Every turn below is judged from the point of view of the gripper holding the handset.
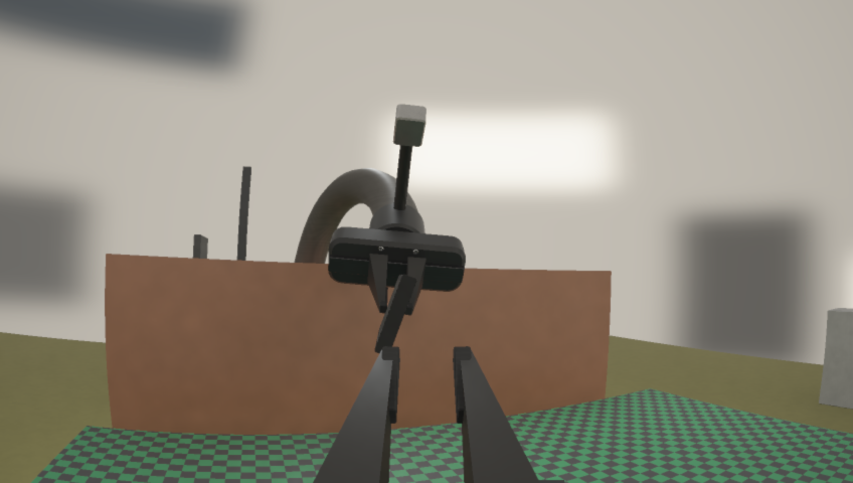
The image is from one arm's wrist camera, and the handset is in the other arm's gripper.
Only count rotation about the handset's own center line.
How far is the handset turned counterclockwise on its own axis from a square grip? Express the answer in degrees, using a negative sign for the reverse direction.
15.9
